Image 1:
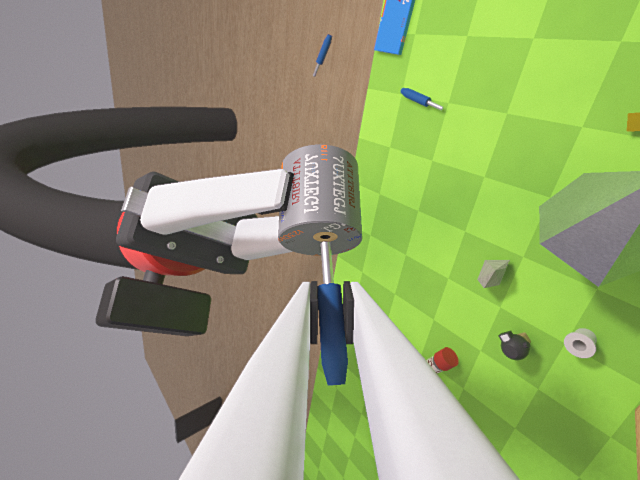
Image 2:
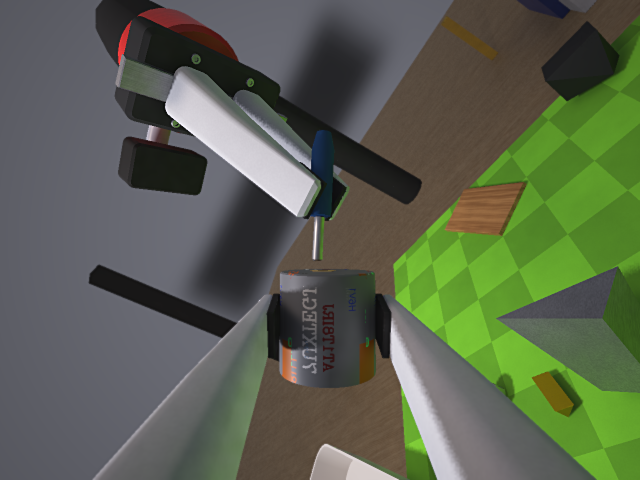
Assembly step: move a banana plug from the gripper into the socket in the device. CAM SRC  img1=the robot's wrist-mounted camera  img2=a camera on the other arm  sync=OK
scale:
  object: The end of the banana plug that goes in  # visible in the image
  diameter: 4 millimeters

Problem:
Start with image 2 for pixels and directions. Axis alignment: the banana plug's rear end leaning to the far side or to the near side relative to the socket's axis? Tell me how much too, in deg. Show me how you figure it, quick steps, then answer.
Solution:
Tip at [317, 260]
50 mm back along its center line: [323, 137]
If it were straight, that would be at [317, 136]
The difference has a component of 1.4 px to the far side
At about 0.81 px/mm, that's 1.4 / 0.81 = 1.7 mm
Its rear end leans asin(1.7 / 50) = 2° that way, so its tip points to the near side
=> Far side, 2 deg

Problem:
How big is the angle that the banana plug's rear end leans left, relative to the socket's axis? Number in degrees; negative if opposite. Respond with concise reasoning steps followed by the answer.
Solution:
Tip at [317, 260]
50 mm back along its center line: [323, 137]
If it were straight, that would be at [317, 136]
The difference has a component of 6.5 px right
At about 2.48 px/mm, that's 6.5 / 2.48 = 2.6 mm
Its rear end leans asin(2.6 / 50) = 3° that way, so its tip points left
=> -3

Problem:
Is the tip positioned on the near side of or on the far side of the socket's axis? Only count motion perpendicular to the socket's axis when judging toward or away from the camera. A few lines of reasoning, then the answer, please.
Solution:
Image 2: tip at [317, 260], socket at [322, 270]
Image 1: tip at [325, 242], socket at [325, 236]
Let g be the gap along the axis, d the offset away from image 2's camera, and s the offset to the right in image 2
s ≈ -2.3 mm
In image 2 it looks 3.8 mm out along the axis: 1.0 g + 0.06 d = 3.8
In image 1 it looks 0.0 mm across the axis (right is positive): 0.75 d + 0.66 s = 0.0
Solving: g = 3.7 mm, d = 2.0 mm
=> Far side
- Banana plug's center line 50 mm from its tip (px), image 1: [336, 378]
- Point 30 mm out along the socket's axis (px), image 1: [326, 310]
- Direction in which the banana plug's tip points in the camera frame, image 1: [-0.06, -0.92, 0.40]
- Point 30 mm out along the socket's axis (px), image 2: [322, 194]
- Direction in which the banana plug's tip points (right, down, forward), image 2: [-0.05, 1.00, -0.07]
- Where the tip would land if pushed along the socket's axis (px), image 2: [317, 270]
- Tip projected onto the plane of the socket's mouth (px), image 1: [325, 233]

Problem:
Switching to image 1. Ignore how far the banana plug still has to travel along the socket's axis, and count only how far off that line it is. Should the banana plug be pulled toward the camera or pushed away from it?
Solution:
pushed

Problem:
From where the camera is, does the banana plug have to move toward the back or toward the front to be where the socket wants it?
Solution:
back
